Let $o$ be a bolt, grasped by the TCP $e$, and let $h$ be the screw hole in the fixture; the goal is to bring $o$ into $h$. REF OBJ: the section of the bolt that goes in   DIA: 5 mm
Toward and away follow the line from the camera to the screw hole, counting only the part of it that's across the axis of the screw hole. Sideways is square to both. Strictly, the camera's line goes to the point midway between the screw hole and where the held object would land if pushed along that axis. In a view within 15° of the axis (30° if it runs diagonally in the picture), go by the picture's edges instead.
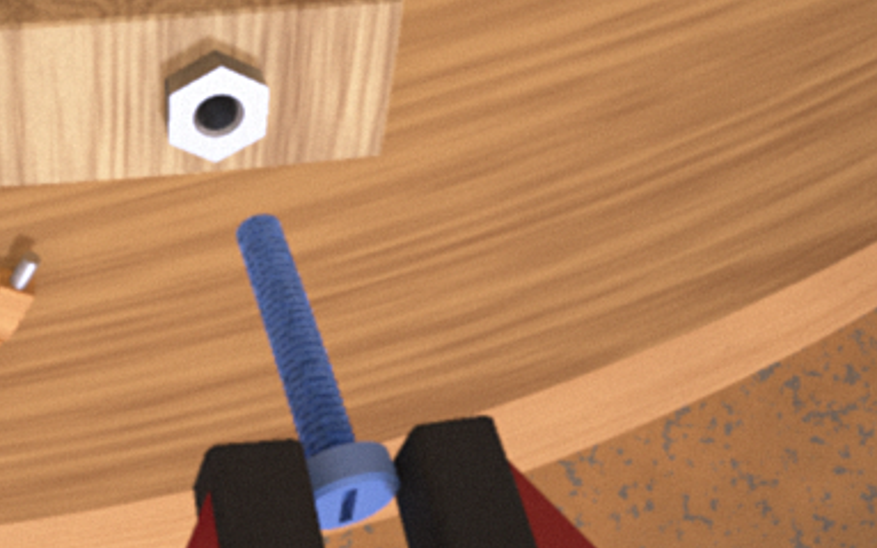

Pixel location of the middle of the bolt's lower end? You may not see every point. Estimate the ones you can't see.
x=257, y=228
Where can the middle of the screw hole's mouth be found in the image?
x=218, y=116
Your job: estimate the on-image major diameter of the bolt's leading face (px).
46 px
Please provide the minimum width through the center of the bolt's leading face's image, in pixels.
29 px
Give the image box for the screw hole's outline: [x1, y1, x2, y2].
[197, 97, 239, 133]
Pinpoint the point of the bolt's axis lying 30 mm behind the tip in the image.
x=337, y=471
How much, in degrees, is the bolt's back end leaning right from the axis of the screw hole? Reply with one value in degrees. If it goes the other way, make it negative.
2
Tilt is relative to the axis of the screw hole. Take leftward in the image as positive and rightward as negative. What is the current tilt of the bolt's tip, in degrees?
2°
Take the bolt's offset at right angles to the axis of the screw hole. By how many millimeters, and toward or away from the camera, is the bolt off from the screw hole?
1.0 mm toward the camera.
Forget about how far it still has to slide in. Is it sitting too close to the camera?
Yes
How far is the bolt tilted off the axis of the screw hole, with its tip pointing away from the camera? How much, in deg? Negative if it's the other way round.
-7
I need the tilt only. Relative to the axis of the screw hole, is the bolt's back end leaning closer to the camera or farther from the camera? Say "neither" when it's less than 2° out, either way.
Farther
